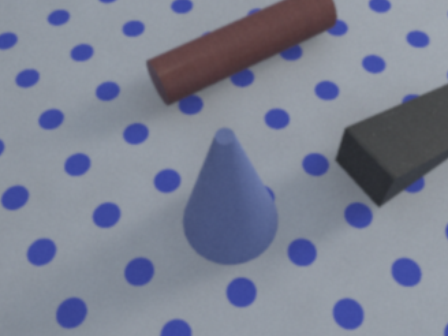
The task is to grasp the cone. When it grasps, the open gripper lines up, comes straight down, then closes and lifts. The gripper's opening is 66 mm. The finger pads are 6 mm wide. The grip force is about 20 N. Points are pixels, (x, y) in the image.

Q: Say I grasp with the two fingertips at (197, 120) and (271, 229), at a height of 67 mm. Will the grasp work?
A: Yes
